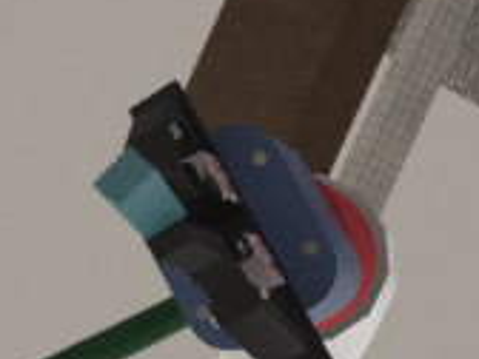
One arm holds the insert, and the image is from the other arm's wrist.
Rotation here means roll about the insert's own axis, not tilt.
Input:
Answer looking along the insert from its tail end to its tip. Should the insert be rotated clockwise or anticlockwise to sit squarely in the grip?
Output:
Anticlockwise
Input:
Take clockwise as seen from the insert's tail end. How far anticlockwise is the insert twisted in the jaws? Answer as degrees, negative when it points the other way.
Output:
-19
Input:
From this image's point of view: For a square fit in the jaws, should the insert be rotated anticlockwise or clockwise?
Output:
Clockwise
